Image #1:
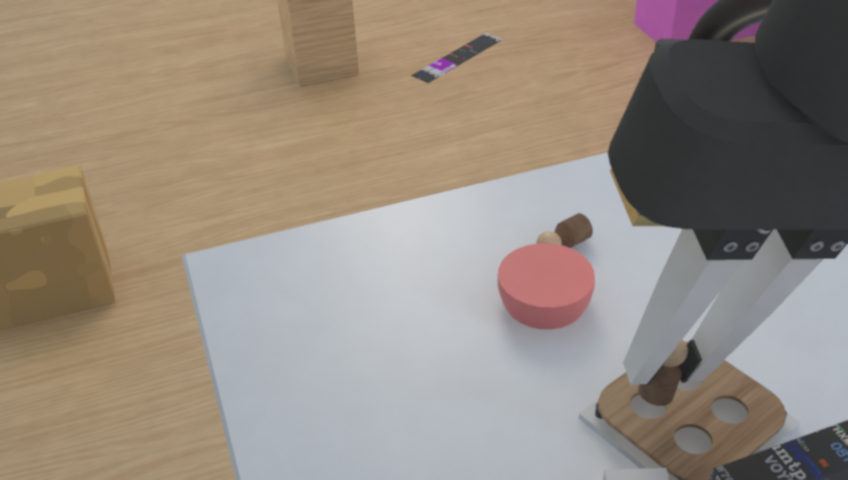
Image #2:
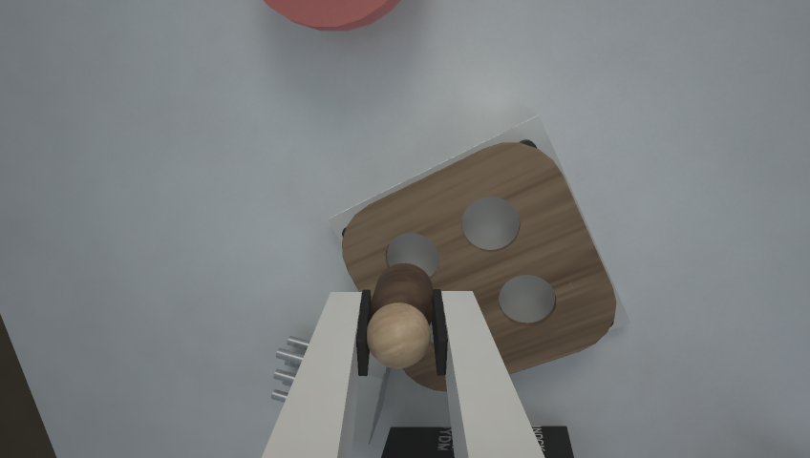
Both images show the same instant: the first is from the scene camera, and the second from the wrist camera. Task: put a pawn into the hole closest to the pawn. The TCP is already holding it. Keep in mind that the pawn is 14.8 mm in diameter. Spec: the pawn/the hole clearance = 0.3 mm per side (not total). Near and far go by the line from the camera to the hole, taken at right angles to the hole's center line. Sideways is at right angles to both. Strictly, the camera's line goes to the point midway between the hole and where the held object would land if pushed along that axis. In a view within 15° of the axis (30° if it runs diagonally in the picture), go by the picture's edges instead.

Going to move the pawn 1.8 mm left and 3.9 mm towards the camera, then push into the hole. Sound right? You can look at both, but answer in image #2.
Not yet. Swing the pawn's rear end 6.7° left and 4.4° away from the camera, pivoting on its leading end. Then make that move, and push it straight in.
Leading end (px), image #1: (655, 393)
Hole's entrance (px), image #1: (648, 404)
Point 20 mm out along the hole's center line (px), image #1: (653, 372)
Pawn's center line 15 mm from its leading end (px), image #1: (664, 368)
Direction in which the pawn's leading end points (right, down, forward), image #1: [-0.09, 0.80, 0.59]
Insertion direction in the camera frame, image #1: [0.04, 0.77, 0.64]
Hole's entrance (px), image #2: (411, 258)
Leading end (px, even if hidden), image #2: (404, 289)
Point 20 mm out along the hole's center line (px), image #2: (397, 286)
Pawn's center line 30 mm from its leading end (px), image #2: (396, 347)
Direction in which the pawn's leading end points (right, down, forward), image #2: [0.05, -0.25, 0.97]
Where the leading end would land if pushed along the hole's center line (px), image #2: (412, 273)
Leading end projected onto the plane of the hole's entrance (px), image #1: (652, 412)
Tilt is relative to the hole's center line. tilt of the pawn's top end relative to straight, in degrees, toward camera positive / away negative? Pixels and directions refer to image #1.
-5.0°
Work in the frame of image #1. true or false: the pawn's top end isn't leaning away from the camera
false
